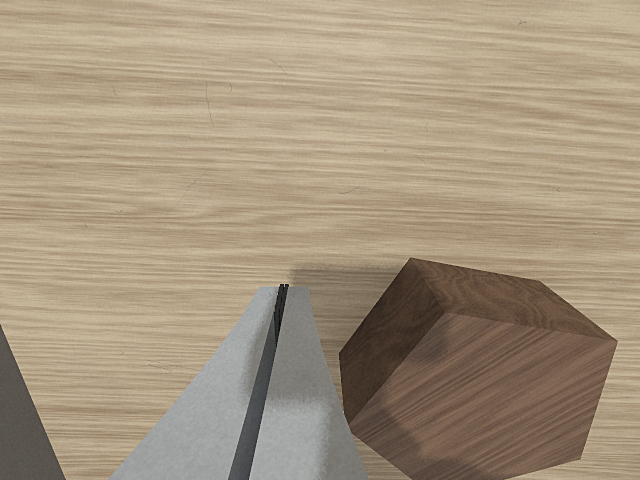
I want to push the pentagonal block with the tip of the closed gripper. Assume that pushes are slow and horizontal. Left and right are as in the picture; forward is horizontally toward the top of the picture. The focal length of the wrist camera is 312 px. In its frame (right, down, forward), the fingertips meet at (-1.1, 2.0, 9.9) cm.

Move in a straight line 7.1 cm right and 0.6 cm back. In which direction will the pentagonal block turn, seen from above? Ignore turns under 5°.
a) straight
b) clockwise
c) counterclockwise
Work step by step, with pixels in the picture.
The push goes from (285, 304) to (504, 319).
In the picture, it goes mostly right.
The center of mass is at (460, 374).
The push's line passes above the center of mass.
Pushing right, above the center of mass, turns it clockwise.
Answer: b

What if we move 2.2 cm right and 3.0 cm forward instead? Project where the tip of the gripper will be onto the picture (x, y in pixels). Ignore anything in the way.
(359, 214)

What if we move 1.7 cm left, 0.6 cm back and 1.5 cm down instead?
(244, 294)

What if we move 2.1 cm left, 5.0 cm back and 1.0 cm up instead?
(228, 442)
